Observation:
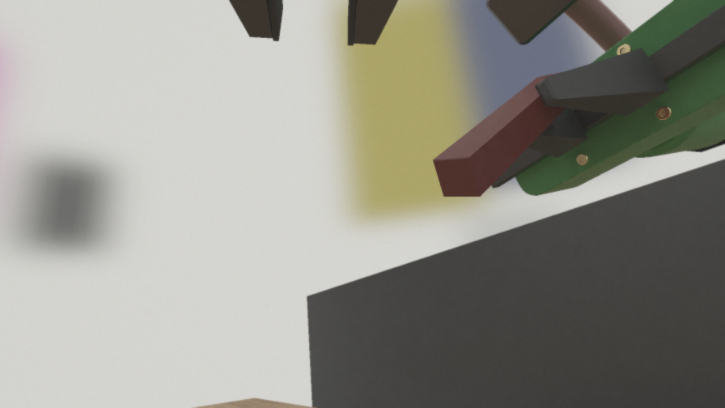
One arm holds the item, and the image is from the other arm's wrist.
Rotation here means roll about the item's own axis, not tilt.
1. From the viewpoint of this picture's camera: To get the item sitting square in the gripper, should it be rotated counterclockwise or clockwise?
counterclockwise
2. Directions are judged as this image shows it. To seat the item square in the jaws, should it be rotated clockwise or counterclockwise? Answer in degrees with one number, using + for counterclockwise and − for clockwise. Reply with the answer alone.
29
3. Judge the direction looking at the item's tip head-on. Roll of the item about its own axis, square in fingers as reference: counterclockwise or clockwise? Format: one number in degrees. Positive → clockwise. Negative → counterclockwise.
29
